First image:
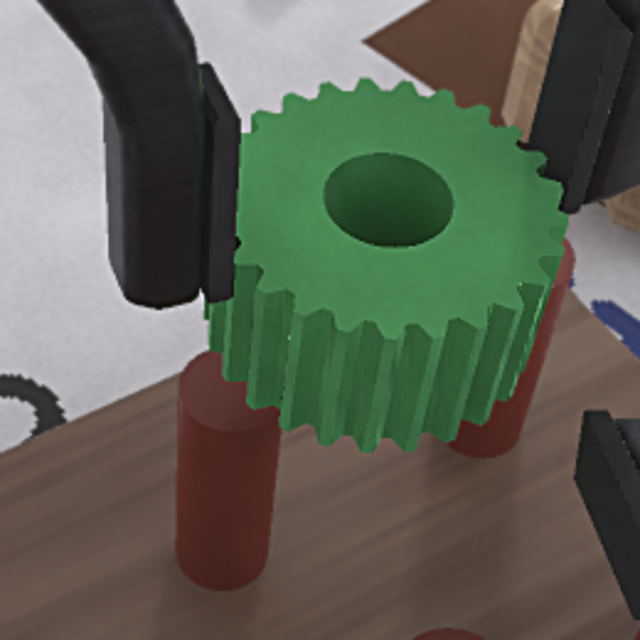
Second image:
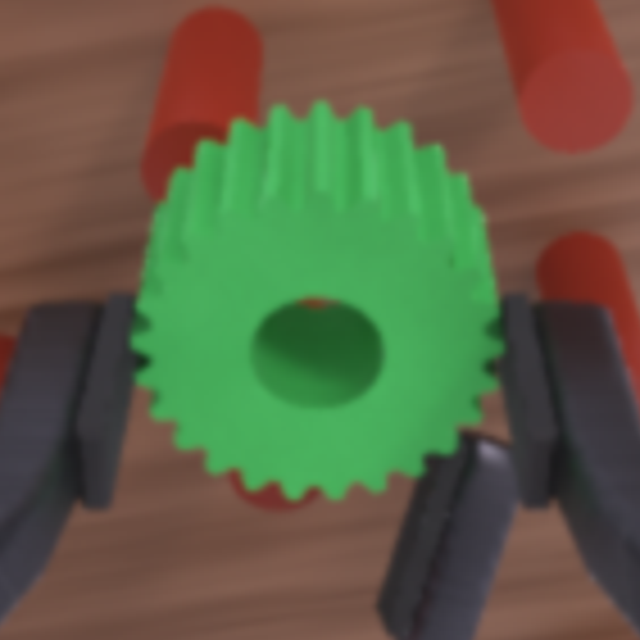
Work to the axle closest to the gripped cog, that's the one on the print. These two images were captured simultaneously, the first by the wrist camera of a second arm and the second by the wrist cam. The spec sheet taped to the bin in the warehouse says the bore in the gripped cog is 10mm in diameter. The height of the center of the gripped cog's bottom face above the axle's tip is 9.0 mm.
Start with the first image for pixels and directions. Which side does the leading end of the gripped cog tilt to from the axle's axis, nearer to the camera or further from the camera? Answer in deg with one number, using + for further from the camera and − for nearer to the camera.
1.1
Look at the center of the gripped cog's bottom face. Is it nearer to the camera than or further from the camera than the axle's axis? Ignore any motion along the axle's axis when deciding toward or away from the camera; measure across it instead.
Further
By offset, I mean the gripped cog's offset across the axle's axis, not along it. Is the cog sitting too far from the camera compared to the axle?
Yes
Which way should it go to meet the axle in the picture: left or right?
Left
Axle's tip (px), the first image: (232, 387)
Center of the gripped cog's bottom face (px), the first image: (366, 318)
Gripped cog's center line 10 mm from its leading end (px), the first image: (381, 237)
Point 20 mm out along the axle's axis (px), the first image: (242, 231)
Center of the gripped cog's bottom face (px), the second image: (318, 254)
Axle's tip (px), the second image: (196, 171)
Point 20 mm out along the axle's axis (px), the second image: (176, 292)
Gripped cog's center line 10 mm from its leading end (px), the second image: (317, 321)
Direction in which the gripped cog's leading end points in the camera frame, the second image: [0.00, -0.50, 0.87]
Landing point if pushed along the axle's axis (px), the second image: (319, 202)
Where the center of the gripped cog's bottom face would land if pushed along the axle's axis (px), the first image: (355, 384)
